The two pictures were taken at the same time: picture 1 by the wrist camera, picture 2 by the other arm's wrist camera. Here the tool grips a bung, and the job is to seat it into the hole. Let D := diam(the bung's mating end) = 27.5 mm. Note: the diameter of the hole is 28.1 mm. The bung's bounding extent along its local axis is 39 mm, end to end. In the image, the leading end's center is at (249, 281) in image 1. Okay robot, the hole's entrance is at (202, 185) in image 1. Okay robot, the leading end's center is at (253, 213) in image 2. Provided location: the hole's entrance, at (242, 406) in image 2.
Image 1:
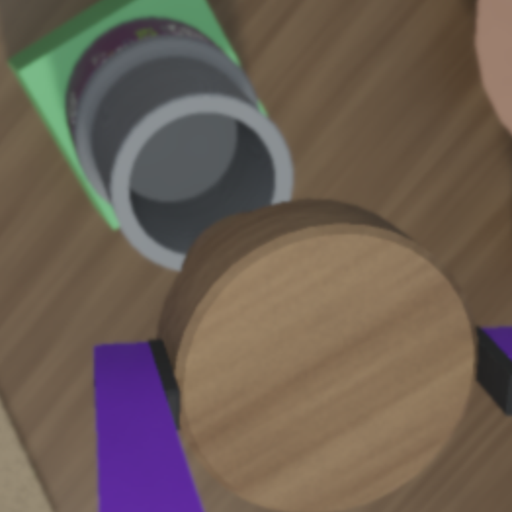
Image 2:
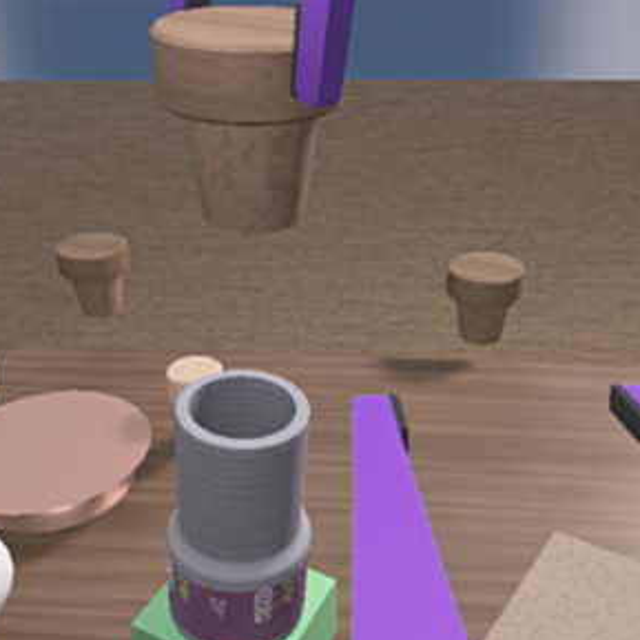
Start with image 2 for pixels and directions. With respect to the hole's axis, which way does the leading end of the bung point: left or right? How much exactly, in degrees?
3.0° right
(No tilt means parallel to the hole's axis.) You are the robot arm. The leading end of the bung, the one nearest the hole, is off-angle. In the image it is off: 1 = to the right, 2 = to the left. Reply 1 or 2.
1
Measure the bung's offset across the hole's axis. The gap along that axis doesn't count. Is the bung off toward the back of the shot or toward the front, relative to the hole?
Toward the front
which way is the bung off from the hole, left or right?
right
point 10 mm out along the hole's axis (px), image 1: (211, 200)
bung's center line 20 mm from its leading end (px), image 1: (286, 325)
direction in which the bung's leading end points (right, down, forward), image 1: [-0.10, -0.34, 0.93]
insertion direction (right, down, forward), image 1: [-0.05, -0.38, 0.92]
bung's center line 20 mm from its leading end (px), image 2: (251, 122)
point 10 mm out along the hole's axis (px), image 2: (243, 374)
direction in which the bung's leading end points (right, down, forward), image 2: [-0.02, 0.83, 0.56]
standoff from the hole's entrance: 54 mm
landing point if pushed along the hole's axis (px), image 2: (247, 410)
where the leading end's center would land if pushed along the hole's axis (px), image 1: (191, 186)
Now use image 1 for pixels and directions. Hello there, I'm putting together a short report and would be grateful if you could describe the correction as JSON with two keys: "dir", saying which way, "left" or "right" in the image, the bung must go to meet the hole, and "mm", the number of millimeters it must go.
{"dir": "right", "mm": 2}
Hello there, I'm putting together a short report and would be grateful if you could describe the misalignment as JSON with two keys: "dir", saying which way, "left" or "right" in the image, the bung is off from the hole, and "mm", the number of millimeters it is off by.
{"dir": "left", "mm": 2}
